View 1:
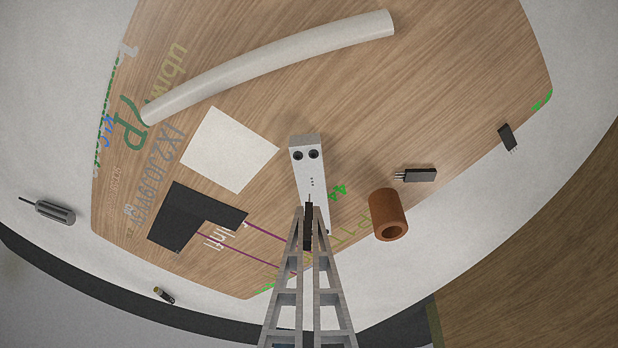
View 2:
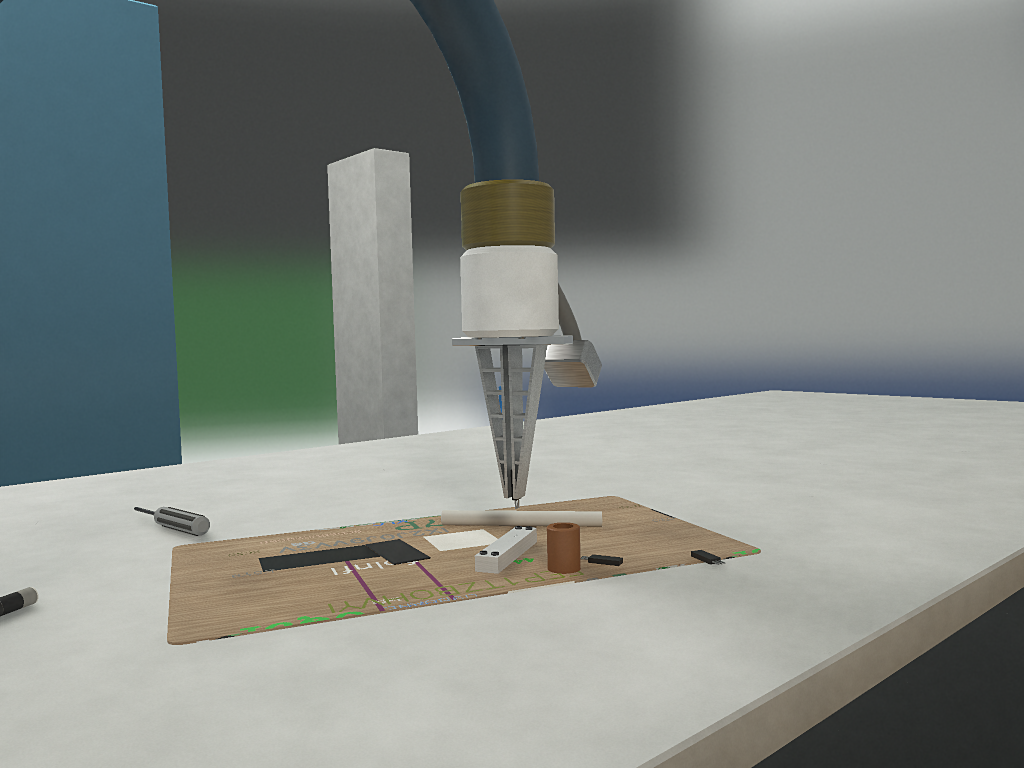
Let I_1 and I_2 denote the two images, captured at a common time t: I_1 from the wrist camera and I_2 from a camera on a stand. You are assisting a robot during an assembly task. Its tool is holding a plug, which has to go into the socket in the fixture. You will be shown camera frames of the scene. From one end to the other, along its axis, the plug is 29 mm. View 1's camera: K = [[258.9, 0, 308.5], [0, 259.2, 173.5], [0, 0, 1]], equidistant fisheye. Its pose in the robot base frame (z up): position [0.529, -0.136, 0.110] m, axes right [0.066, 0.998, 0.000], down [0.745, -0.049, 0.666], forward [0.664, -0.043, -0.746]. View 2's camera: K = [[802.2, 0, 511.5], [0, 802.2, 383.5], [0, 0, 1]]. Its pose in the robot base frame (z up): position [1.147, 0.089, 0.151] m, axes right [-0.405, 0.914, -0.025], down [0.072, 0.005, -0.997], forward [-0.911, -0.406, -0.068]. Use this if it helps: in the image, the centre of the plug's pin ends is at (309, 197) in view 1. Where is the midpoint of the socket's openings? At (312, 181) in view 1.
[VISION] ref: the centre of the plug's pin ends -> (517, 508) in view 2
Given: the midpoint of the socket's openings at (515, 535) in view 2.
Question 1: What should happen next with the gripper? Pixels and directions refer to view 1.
Swing the plug's back end 2.2° to the right, pivoting on its leading end. Turn it 7.6° anticlockwise, as seen from its back end. Shift the plug 1.5 mm to the right and 6.5 mm away from the viewer. Then slide it straight in.

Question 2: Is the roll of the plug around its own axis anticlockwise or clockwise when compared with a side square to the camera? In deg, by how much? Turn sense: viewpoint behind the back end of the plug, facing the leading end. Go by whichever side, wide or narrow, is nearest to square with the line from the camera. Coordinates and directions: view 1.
Unclear from this view: somewhere between 20.0° clockwise and 12.0° anticlockwise. I'd look again from closer, or from another side.

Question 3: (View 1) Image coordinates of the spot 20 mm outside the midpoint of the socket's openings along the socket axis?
(312, 208)

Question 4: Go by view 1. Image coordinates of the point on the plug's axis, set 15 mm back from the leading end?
(308, 221)

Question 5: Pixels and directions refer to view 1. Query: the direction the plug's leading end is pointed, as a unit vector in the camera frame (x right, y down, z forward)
[0.04, -0.65, 0.76]

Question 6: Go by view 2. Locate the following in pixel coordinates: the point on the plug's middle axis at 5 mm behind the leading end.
(516, 501)

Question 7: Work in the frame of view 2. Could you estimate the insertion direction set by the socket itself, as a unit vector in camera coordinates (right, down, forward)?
[0.02, 1.00, 0.07]

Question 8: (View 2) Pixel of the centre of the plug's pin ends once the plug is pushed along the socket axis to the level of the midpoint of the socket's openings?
(517, 533)

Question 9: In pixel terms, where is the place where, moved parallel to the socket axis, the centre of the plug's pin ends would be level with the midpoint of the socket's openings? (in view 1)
(309, 173)

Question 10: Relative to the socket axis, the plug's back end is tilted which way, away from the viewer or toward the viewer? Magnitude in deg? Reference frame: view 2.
Unclear from this view: somewhere between 22.0° toward and 6.0° away. A closer look or another angle would help.

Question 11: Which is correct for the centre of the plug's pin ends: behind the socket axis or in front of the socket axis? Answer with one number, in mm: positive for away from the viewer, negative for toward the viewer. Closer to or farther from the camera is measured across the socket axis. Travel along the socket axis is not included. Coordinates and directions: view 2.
+6.5
